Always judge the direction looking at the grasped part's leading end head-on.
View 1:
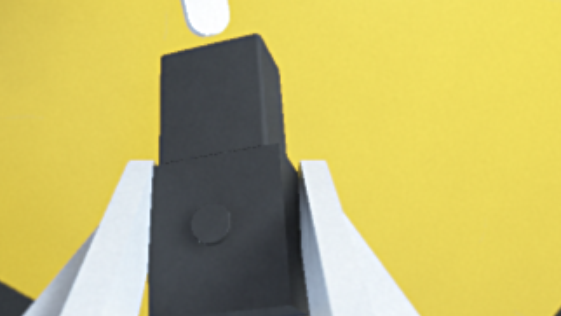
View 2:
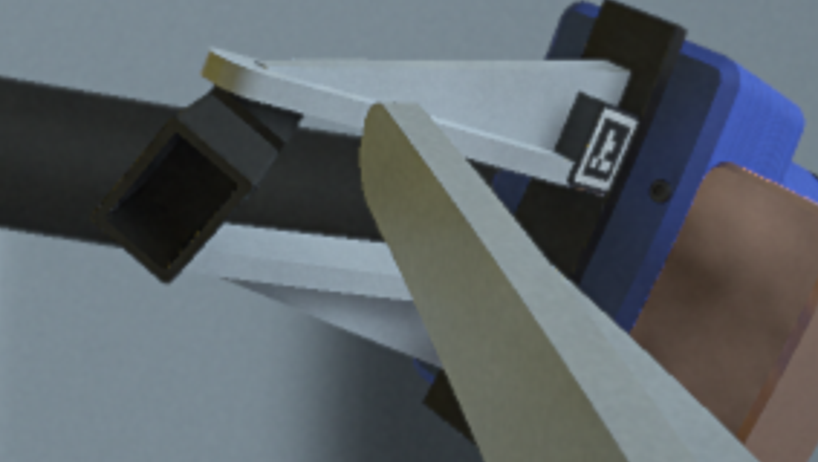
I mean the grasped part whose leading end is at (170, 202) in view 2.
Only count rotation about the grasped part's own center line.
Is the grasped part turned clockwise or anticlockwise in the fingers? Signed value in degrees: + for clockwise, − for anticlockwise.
18
